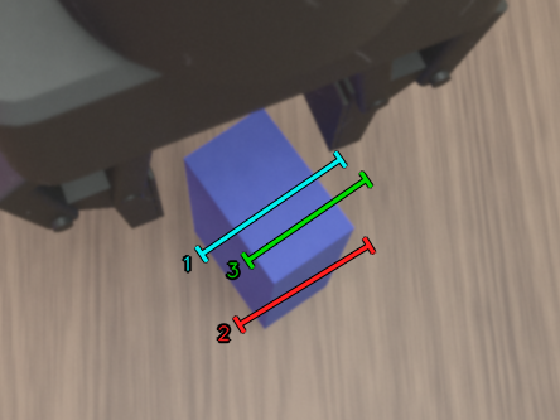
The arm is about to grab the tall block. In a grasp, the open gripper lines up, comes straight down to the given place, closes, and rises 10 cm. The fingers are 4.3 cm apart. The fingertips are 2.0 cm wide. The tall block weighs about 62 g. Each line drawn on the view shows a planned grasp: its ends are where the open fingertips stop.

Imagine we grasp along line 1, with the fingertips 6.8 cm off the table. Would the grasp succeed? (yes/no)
yes
